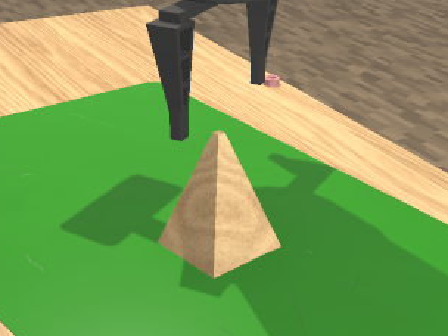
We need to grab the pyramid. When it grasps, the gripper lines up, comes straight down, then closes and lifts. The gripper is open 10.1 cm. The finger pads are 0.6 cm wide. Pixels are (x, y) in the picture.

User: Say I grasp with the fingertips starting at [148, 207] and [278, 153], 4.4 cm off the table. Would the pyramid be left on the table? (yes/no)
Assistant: no
